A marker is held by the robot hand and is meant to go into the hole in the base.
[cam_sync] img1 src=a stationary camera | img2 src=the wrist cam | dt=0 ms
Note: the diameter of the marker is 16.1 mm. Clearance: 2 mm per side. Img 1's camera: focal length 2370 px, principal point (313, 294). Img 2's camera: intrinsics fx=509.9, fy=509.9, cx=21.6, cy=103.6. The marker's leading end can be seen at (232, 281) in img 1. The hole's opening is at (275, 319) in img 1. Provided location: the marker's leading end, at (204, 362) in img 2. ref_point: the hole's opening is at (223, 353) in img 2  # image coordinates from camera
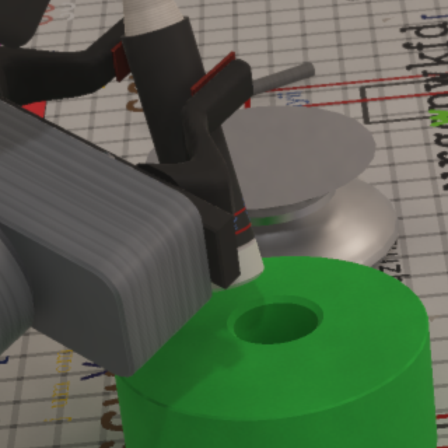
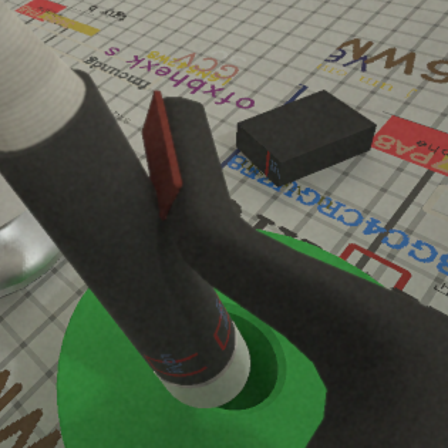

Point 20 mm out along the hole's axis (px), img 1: (266, 244)
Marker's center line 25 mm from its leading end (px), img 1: (201, 179)
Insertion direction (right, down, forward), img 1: [0.09, 0.87, 0.49]
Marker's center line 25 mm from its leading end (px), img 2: (149, 281)
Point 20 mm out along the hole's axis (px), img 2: (225, 298)
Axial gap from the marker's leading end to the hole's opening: 12 mm
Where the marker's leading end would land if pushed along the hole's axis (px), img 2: (204, 393)
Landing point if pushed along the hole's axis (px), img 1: (237, 326)
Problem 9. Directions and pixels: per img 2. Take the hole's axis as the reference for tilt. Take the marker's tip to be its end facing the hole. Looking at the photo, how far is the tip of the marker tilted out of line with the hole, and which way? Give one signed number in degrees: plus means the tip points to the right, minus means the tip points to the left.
19°
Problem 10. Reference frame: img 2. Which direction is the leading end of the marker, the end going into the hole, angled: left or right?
right
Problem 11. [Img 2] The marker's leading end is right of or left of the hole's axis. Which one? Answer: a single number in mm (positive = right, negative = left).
-3
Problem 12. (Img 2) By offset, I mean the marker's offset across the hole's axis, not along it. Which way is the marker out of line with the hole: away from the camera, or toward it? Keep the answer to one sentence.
It is out of line toward the camera.
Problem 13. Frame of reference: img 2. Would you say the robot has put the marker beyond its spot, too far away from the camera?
No
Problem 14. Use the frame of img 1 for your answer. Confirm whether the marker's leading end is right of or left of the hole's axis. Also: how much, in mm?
9 mm left
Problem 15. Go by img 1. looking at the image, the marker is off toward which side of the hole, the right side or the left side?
the left side
